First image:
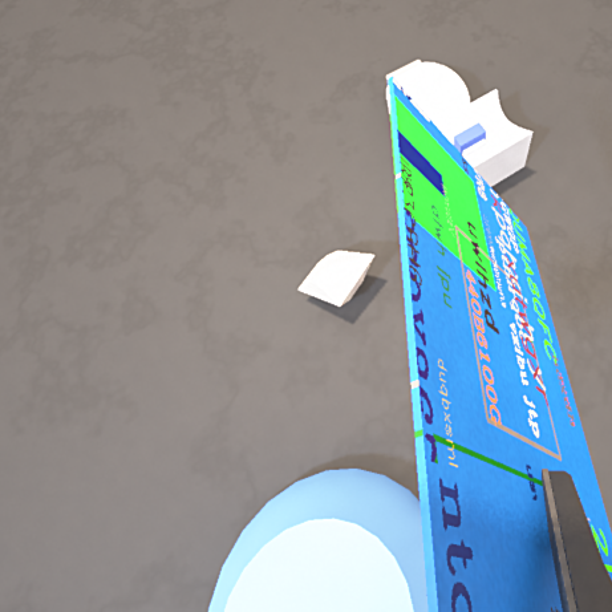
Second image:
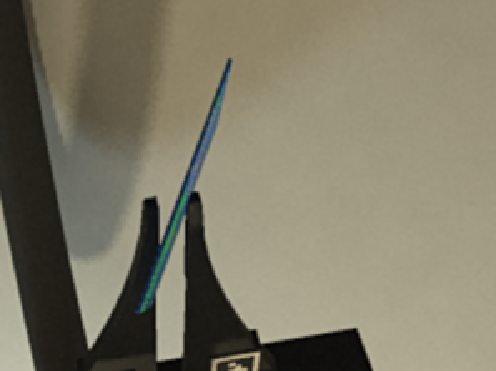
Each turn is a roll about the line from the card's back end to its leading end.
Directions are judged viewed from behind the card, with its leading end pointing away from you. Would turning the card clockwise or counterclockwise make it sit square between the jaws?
clockwise
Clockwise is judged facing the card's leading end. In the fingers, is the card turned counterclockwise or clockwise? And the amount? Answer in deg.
28° clockwise
